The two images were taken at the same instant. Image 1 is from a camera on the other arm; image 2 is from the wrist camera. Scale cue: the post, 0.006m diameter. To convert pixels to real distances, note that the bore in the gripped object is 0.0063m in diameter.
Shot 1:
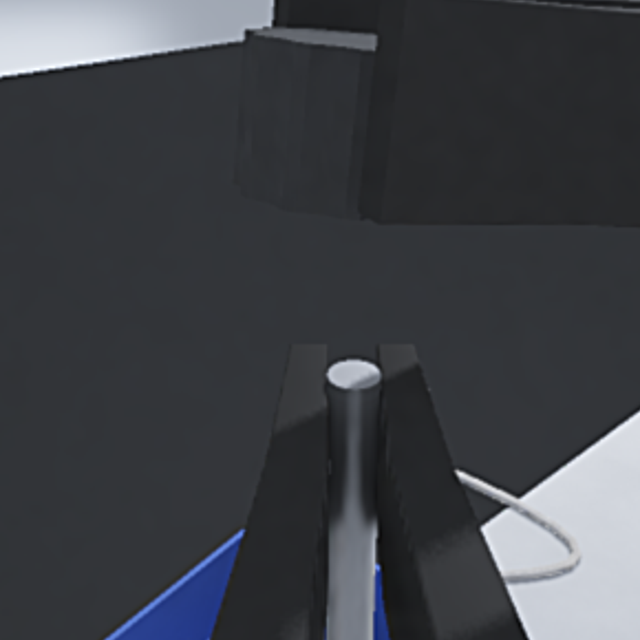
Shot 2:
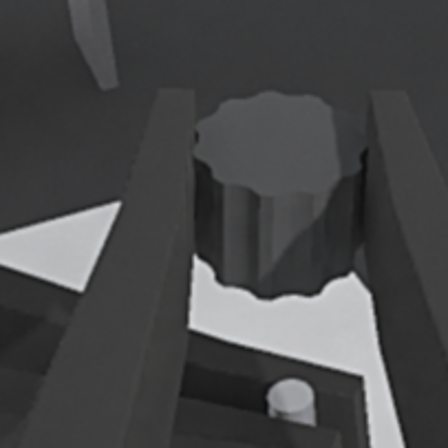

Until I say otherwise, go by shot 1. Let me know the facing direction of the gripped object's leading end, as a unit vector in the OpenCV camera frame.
[-0.10, 0.96, 0.26]
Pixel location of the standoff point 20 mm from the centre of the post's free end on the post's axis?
(357, 212)
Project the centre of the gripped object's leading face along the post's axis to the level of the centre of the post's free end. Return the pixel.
(335, 379)
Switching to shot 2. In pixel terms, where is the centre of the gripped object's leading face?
(277, 240)
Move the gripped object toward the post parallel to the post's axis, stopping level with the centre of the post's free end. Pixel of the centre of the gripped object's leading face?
(289, 383)
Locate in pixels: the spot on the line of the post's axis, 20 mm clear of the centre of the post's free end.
(280, 268)
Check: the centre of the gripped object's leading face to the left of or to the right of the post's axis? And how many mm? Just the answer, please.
0.0 mm
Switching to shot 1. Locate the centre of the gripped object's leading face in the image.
(337, 192)
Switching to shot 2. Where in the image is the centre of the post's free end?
(290, 395)
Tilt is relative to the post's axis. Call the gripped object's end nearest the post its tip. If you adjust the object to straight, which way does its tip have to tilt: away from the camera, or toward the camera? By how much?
Toward the camera, 8 degrees
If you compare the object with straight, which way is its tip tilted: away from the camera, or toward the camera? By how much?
Away from the camera, 8 degrees
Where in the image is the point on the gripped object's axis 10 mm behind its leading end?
(279, 177)
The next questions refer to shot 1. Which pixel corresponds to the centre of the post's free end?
(354, 374)
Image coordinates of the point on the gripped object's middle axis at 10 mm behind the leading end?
(347, 96)
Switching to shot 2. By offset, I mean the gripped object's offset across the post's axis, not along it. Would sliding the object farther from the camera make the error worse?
Yes
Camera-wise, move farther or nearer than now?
Nearer
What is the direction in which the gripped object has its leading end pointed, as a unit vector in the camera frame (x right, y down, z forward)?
[-0.02, 0.90, 0.44]
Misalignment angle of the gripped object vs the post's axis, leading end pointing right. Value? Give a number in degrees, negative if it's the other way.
-5
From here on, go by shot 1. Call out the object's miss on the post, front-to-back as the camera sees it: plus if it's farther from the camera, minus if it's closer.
-1.1 mm
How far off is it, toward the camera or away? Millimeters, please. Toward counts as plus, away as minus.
+1.1 mm
